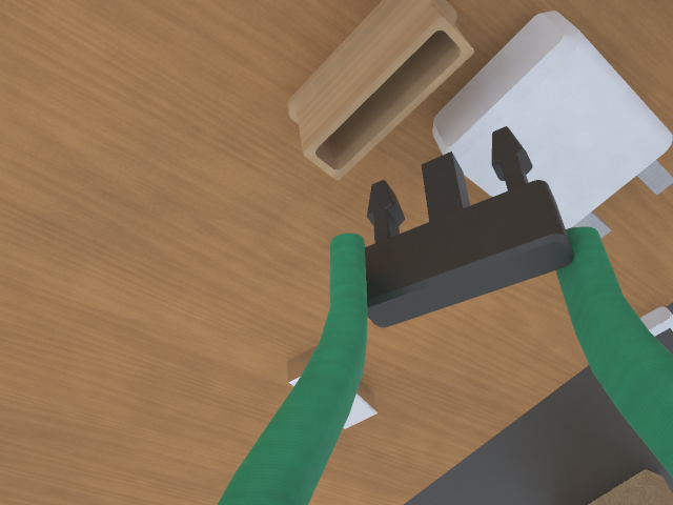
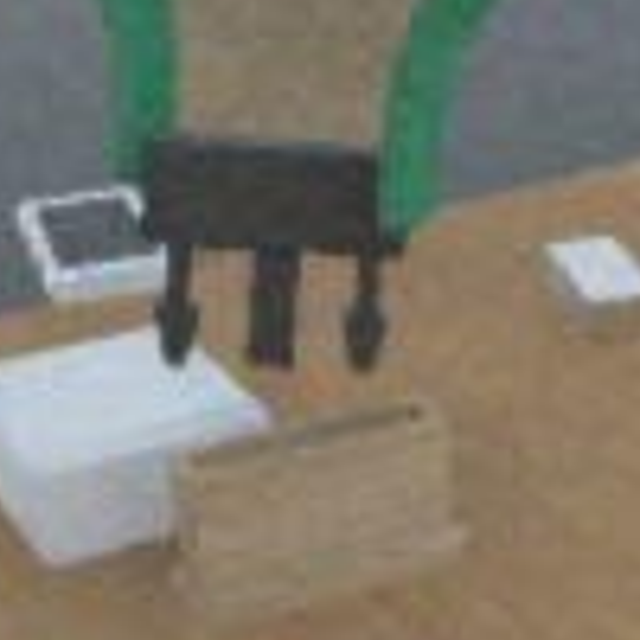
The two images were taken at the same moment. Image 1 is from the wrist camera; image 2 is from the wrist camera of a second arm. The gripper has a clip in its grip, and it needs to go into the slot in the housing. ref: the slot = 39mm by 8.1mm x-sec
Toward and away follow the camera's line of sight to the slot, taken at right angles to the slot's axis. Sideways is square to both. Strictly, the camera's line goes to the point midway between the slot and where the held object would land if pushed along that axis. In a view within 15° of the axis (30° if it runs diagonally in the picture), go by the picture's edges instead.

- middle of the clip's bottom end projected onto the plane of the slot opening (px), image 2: (272, 394)
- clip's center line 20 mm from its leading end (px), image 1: (452, 227)
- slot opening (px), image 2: (307, 435)
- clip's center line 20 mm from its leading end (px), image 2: (275, 245)
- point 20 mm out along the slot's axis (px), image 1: (403, 150)
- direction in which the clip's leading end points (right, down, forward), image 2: [-0.12, 0.93, 0.36]
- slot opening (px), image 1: (385, 104)
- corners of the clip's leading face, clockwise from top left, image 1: (370, 185), (507, 125), (517, 146), (383, 203)
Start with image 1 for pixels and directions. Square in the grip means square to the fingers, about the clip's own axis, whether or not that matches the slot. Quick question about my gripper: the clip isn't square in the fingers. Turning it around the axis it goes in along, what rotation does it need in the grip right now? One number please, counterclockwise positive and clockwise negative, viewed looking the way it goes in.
-28°
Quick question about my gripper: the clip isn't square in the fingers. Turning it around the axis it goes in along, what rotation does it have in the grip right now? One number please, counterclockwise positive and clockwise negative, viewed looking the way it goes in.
28°
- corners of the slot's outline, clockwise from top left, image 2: (179, 455), (412, 399), (432, 416), (195, 475)
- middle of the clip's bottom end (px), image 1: (441, 166)
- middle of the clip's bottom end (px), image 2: (268, 363)
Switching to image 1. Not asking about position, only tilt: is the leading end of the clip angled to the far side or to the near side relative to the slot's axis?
near side
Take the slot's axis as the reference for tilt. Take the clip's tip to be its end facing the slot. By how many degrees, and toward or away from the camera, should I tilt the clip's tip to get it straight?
4 degrees, away from the camera.
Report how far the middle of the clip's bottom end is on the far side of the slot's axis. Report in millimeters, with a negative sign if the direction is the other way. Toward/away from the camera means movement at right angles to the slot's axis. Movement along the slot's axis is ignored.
17.8
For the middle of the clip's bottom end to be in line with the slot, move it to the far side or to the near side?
near side
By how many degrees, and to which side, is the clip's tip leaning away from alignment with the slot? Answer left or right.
10 degrees, right
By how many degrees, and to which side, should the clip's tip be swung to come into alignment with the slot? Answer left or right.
10 degrees, left
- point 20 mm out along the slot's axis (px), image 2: (293, 317)
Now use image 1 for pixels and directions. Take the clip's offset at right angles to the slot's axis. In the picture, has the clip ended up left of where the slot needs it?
No
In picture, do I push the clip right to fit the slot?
No
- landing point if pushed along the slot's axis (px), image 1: (436, 154)
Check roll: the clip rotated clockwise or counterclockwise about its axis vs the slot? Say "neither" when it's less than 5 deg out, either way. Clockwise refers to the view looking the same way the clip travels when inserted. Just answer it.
clockwise
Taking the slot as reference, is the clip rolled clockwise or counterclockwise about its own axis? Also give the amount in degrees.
15 deg clockwise
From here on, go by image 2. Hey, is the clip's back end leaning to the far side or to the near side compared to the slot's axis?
far side
